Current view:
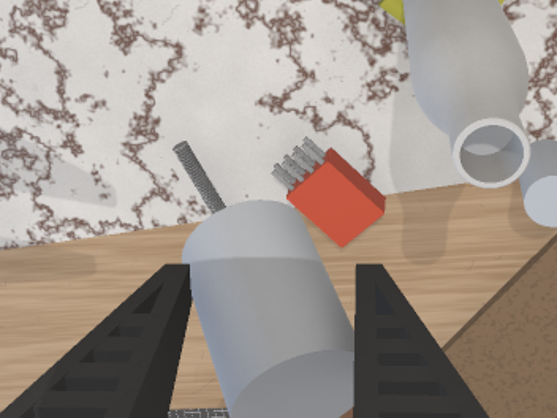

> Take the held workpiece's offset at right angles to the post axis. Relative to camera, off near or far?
Near
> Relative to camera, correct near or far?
Far
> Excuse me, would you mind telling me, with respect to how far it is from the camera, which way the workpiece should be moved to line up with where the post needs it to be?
Farther from the camera
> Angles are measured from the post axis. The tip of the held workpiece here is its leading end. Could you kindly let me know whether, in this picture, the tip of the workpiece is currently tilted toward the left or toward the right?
The tip is tilted toward the left.
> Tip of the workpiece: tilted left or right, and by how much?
Left by 21.9°
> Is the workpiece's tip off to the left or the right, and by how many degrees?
The left, 21.9°
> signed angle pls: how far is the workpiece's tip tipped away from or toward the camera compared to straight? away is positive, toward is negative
-22.5°
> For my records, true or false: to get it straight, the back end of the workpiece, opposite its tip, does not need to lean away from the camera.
True
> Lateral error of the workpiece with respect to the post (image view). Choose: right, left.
Left
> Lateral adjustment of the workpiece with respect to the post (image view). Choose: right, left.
Right
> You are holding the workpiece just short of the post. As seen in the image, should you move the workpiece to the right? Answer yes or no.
Yes
